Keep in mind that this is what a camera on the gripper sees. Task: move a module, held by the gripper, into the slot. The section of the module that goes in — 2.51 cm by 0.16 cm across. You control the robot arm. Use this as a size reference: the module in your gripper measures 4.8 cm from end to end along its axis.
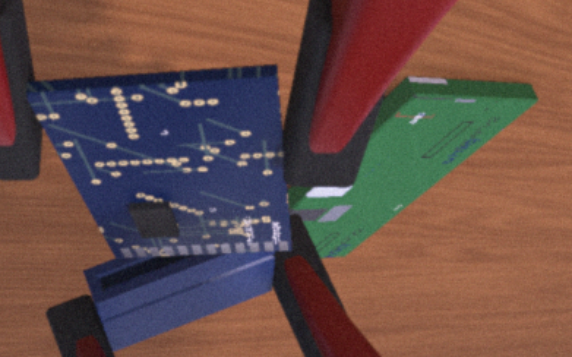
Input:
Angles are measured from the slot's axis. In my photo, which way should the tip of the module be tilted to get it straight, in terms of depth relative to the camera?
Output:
Toward the camera
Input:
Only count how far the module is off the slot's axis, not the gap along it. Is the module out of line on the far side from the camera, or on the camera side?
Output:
On the camera side, 4.2 mm.
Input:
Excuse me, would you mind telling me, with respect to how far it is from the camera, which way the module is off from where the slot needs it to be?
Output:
Too near the camera
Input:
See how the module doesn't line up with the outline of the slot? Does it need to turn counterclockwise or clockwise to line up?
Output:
counterclockwise
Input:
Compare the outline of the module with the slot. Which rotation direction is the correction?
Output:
Counterclockwise
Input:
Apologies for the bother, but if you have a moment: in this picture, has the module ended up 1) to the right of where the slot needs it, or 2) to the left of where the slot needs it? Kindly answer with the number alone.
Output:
1
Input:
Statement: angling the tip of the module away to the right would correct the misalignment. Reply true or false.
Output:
false
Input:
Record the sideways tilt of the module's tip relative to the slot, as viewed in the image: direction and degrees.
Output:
Right, 5°
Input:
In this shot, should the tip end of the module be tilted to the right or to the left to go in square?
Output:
It should be tilted to the left.
